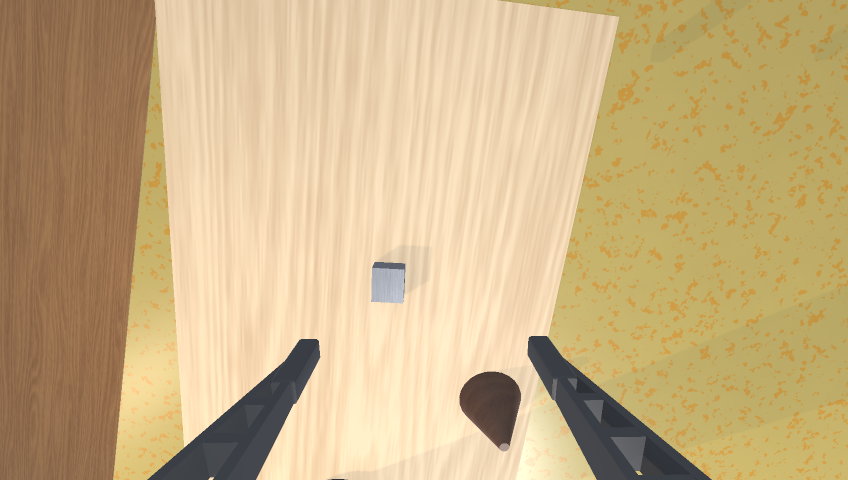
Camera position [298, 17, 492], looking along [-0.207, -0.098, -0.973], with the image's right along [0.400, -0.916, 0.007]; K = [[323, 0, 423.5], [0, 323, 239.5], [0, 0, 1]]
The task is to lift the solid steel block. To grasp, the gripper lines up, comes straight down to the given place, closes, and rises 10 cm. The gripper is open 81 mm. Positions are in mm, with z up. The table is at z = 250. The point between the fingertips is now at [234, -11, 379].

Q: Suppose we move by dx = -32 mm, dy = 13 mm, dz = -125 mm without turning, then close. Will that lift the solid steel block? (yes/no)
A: yes

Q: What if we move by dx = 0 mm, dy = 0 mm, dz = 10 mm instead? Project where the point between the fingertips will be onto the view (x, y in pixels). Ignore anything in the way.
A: [424, 361]

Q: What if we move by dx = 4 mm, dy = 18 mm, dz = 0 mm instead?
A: [385, 322]

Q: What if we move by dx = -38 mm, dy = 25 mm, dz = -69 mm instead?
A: [361, 321]

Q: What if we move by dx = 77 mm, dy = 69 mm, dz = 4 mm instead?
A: [317, 68]
